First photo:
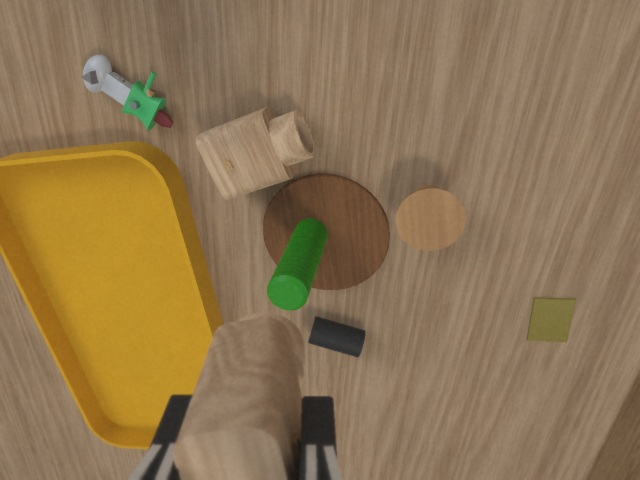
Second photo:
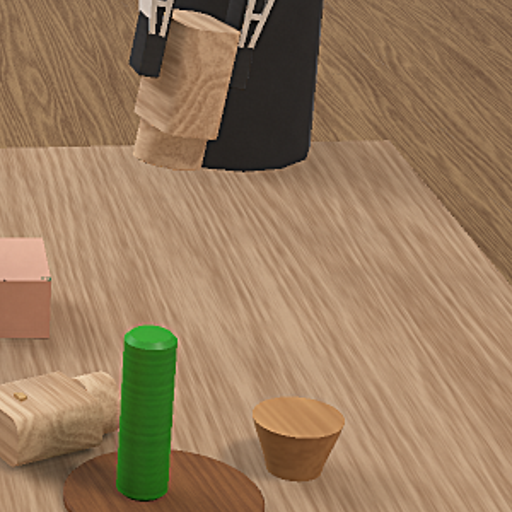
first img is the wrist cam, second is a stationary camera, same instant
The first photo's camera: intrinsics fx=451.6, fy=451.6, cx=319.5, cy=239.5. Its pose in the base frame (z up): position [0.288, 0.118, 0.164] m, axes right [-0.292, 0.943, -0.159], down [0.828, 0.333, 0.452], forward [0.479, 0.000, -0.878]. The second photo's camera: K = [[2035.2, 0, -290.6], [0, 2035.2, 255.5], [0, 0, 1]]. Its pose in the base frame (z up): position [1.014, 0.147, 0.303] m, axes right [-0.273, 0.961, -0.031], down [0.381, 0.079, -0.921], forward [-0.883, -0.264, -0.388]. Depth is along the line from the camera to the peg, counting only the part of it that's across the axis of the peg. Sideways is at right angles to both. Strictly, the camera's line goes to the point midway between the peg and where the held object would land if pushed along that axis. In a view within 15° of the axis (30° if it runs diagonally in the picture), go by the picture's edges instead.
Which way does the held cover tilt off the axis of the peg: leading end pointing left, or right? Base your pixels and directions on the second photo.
Left

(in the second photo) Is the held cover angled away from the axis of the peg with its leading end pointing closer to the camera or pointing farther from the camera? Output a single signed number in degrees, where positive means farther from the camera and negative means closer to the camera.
-7

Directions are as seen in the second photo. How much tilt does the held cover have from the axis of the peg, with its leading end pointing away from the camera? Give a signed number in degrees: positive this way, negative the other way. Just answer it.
-7

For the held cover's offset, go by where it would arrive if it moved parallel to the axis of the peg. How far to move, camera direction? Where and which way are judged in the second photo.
20.4 mm toward the camera.

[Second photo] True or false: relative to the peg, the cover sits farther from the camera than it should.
True

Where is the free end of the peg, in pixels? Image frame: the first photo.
(286, 295)

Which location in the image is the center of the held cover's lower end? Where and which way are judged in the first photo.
(264, 345)

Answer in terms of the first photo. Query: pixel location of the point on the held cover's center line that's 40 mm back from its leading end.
(245, 467)

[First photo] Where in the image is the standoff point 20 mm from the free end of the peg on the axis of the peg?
(273, 326)

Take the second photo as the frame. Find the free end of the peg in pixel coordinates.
(151, 333)

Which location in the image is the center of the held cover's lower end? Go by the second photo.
(166, 160)

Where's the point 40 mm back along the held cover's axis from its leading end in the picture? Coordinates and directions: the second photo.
(193, 41)

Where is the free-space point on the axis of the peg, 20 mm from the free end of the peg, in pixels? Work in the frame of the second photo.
(154, 277)

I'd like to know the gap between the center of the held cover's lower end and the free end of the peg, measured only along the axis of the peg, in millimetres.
52.7 mm

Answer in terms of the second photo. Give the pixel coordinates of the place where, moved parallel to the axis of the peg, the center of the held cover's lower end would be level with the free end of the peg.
(158, 308)

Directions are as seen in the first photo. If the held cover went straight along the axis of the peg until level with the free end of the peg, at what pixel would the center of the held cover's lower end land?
(301, 254)
